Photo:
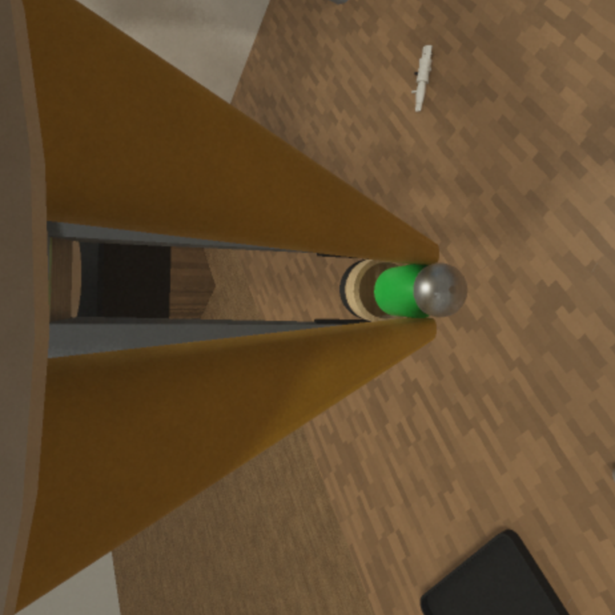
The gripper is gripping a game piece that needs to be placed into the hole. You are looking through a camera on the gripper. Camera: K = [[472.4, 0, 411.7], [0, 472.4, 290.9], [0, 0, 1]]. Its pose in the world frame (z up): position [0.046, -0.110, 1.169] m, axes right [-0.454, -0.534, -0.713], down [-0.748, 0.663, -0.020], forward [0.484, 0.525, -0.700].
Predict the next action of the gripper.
It's lined up and straight, so slide it straight in.
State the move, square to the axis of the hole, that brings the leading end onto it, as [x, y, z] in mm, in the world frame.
[-0.2, -0.4, -0.9]
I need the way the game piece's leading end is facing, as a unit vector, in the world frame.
[0.61, 0.69, -0.38]
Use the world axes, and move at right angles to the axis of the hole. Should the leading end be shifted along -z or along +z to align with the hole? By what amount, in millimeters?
-z, 0.9 mm
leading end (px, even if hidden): x=397, y=291
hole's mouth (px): x=386, y=290
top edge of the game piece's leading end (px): x=398, y=268
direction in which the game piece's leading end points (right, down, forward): [-0.37, 0.01, 0.93]
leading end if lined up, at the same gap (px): x=400, y=291
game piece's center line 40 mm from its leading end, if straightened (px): x=447, y=295
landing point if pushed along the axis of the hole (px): x=383, y=290
